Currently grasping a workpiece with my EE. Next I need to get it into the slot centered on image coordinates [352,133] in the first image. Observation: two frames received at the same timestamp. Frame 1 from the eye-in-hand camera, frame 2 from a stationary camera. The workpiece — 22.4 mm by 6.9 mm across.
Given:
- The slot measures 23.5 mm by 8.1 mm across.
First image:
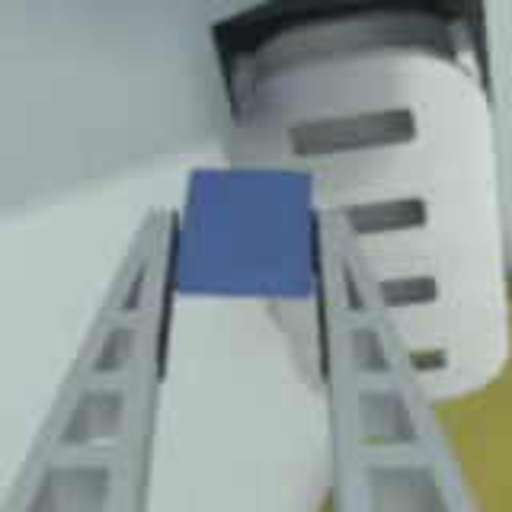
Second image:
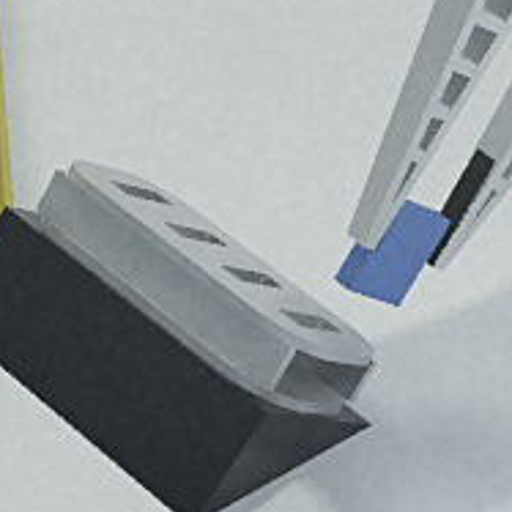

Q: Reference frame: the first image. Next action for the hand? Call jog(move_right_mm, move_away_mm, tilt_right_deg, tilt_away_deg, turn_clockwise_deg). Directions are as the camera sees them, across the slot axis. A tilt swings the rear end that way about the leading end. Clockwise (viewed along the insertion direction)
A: jog(18.9, -4.3, 0, 0, -11)
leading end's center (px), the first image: (250, 183)
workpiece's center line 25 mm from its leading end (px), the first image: (243, 280)
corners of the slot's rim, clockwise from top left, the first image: (287, 124), (412, 106), (417, 141), (295, 158)
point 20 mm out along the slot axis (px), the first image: (357, 200)
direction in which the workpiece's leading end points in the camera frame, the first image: [0.04, -0.56, 0.83]
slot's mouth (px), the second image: (311, 321)
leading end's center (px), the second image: (366, 293)
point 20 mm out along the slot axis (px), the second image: (352, 253)
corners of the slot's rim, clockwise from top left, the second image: (276, 308), (323, 317), (345, 333), (299, 325)
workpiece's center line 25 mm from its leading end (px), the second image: (417, 208)
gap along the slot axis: 10.1 mm
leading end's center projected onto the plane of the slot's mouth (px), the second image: (346, 326)
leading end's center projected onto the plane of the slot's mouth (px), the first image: (253, 151)
